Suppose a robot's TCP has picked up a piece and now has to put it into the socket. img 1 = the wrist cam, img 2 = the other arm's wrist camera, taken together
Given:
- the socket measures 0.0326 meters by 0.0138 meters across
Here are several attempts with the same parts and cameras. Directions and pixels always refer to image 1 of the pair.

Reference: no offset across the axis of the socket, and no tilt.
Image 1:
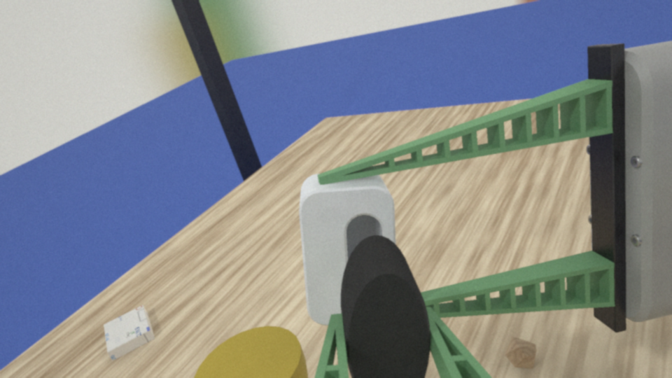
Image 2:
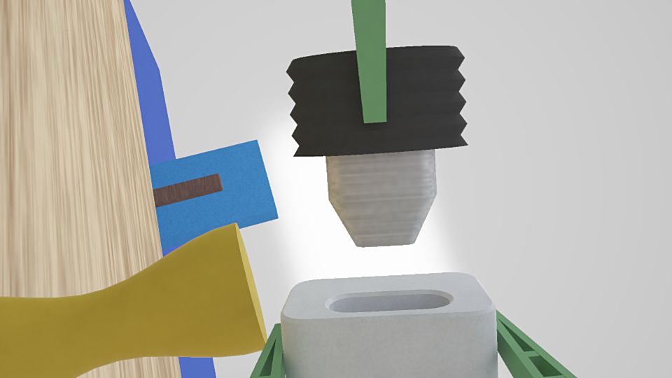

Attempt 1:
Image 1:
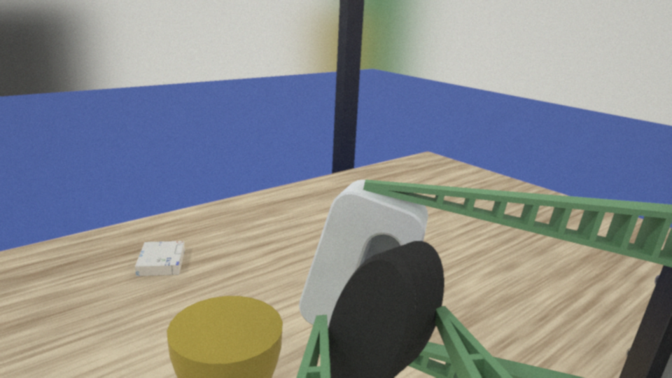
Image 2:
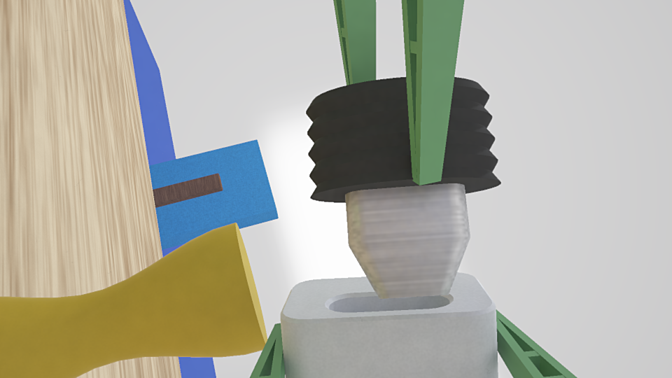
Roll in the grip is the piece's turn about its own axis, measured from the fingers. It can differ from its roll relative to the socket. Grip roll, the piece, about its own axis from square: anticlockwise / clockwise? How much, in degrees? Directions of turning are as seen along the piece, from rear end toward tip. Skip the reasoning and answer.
clockwise, 25°

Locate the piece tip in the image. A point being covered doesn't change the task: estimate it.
(431, 290)

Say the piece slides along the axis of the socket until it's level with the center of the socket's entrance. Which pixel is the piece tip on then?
(432, 283)

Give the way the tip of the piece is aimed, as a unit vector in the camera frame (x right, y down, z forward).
[0.52, -0.06, 0.85]

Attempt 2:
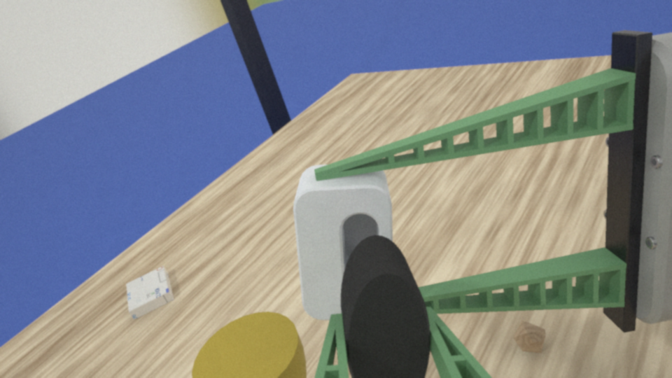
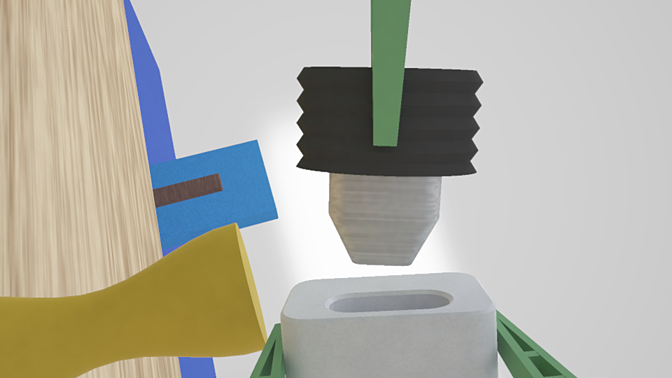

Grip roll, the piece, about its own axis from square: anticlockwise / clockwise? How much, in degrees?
0°

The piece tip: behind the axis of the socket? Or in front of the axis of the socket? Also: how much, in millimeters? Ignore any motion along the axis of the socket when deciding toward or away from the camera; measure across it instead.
behind, 1 mm

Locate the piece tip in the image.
(369, 272)

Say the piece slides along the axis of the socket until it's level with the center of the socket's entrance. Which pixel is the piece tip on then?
(368, 257)

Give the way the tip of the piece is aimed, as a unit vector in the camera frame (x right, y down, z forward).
[-0.04, -0.25, 0.97]

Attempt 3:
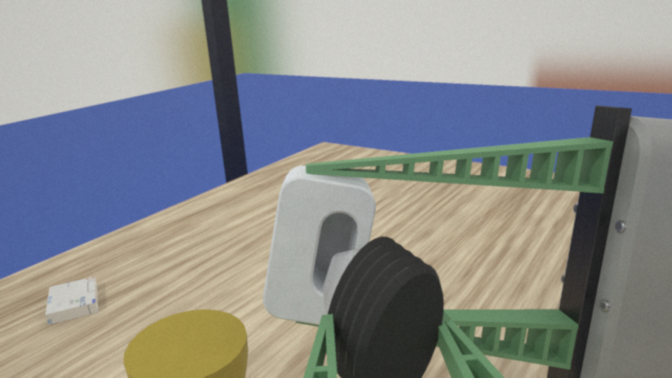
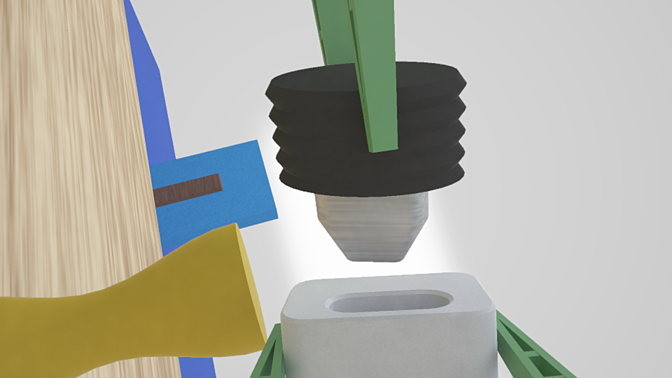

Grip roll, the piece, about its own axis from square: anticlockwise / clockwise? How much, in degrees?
clockwise, 22°

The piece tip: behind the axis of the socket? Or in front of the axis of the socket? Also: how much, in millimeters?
behind, 3 mm

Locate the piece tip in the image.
(334, 273)

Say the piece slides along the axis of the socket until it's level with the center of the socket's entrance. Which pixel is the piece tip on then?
(333, 262)

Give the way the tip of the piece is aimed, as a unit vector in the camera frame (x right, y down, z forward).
[-0.38, -0.25, 0.89]
